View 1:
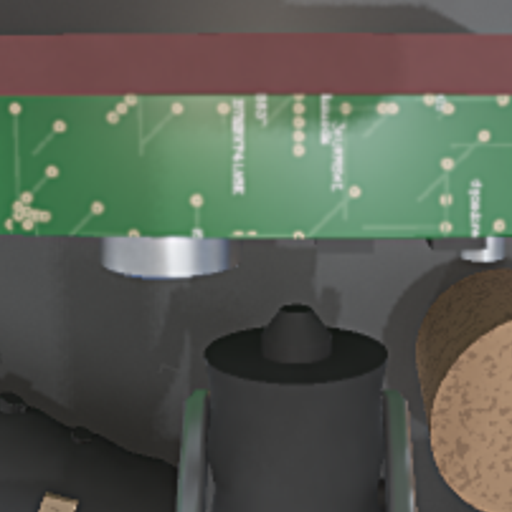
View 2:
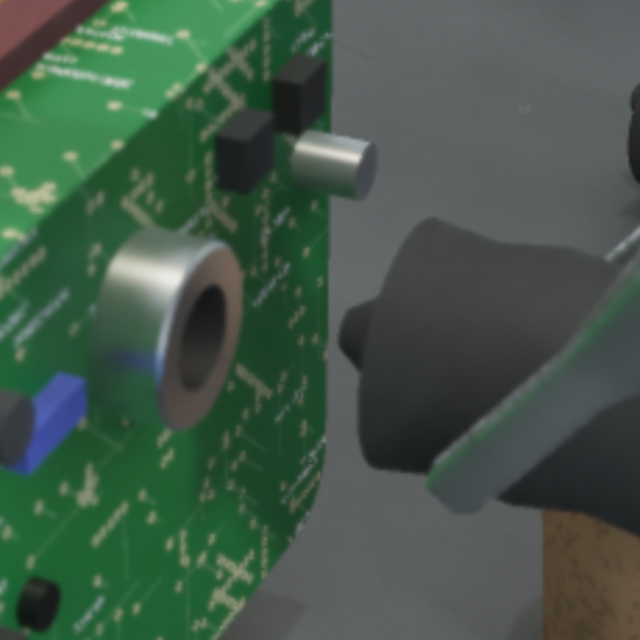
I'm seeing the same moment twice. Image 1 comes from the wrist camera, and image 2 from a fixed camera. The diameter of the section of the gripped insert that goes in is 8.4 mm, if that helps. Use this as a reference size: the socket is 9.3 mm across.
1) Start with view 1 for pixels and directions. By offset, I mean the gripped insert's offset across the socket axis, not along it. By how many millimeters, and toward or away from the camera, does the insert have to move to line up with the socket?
4 mm toward the camera.
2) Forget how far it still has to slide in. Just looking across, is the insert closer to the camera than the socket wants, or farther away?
farther away
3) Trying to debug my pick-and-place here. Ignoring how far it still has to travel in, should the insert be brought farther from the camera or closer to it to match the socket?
Closer
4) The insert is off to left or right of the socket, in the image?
Right
